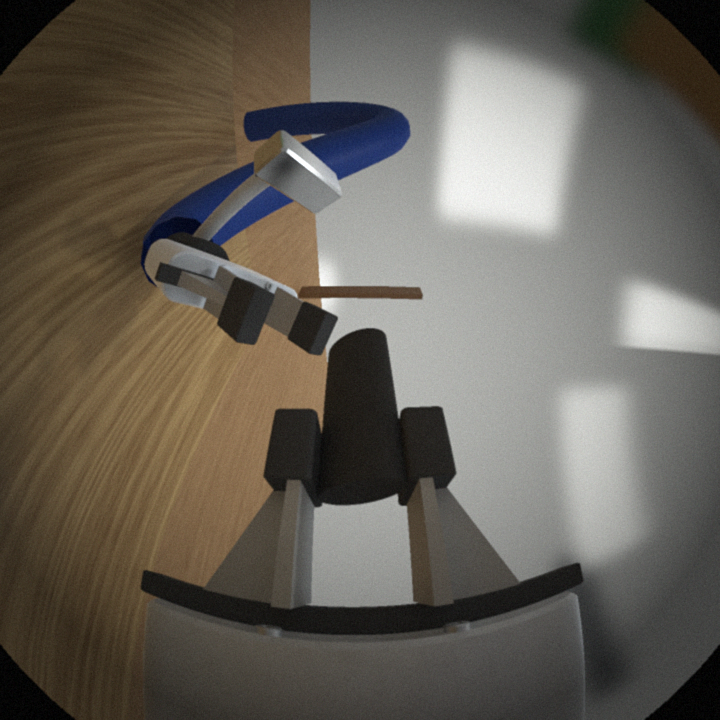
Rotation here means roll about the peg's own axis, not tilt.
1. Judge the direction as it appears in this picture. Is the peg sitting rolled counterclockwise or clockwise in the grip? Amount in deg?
31.5° counterclockwise

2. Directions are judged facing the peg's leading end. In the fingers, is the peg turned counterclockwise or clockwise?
Clockwise

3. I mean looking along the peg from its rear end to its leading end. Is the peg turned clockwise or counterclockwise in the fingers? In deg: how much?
31.5° counterclockwise

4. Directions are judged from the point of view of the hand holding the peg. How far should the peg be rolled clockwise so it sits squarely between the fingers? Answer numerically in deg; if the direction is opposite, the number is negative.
31.5
